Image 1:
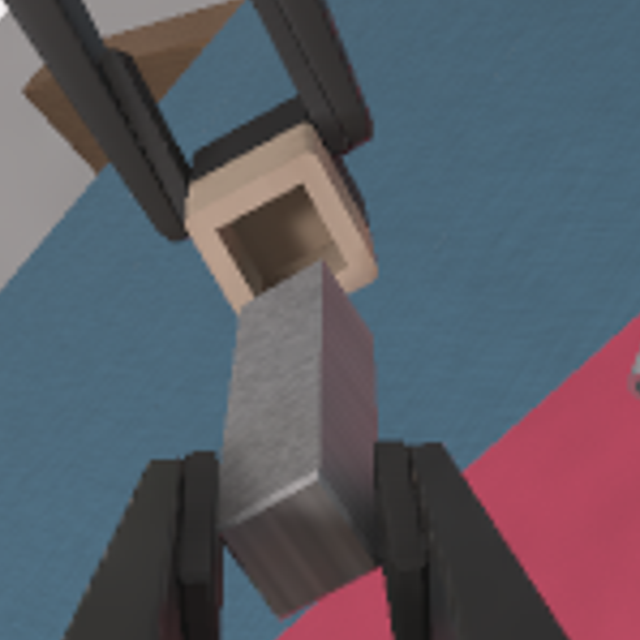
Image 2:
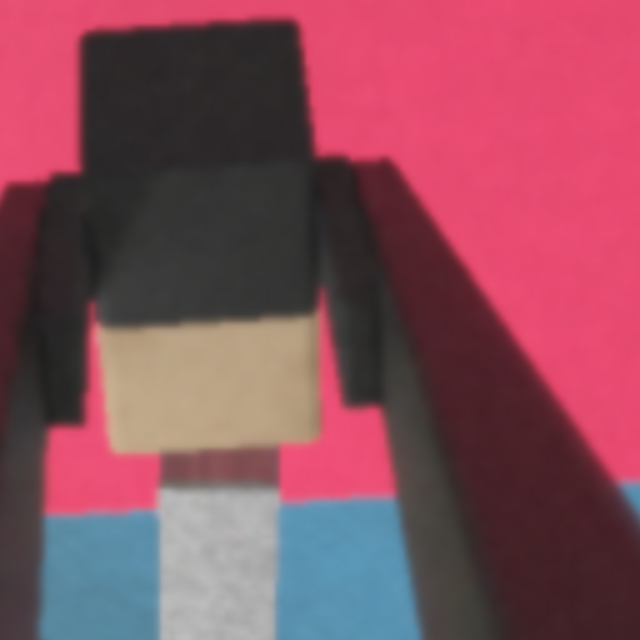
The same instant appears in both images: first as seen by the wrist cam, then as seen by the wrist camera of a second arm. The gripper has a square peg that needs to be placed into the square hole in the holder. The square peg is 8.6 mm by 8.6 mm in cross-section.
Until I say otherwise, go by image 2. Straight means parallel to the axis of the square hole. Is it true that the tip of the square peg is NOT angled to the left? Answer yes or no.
yes

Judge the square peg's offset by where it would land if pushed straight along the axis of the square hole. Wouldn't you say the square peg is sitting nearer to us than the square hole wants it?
No

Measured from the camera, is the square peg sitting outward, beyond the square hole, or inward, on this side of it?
Outward

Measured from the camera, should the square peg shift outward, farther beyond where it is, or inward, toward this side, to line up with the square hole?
Inward
